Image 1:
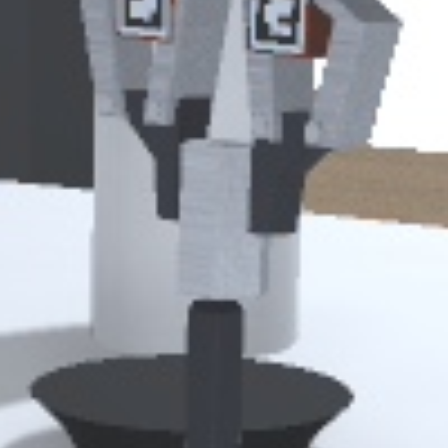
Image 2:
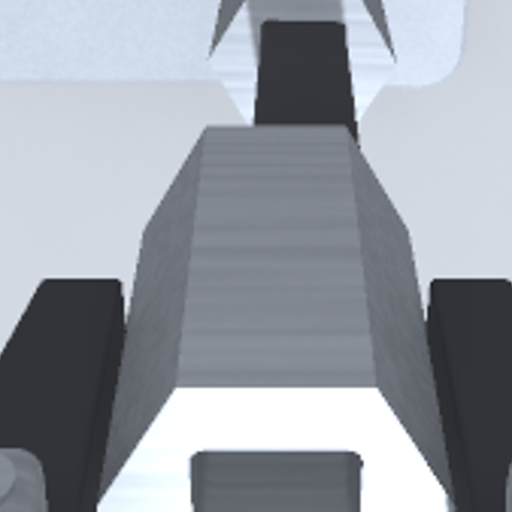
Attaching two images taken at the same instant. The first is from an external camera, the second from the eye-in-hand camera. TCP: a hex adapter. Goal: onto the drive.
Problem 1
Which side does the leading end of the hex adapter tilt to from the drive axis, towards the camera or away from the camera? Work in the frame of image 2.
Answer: towards
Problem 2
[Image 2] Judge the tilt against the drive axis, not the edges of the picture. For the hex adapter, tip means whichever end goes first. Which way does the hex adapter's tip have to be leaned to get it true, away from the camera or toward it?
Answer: Away
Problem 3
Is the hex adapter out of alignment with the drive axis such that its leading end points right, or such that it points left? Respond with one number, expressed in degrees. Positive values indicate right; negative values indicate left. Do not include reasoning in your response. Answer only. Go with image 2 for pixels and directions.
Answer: -1
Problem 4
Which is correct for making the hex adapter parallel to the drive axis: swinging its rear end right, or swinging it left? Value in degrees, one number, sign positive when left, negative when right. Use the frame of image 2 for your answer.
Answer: +1
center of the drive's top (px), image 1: (215, 300)
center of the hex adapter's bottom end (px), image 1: (222, 292)
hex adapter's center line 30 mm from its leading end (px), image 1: (228, 159)
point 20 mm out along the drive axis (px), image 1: (217, 212)
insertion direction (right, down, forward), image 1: [-0.03, 0.95, 0.30]
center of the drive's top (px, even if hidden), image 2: (304, 223)
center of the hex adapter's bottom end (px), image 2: (276, 228)
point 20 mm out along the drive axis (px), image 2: (306, 355)
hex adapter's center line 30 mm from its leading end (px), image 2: (276, 477)
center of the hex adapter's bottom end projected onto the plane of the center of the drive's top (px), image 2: (276, 216)
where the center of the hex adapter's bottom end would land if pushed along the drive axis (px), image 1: (221, 302)
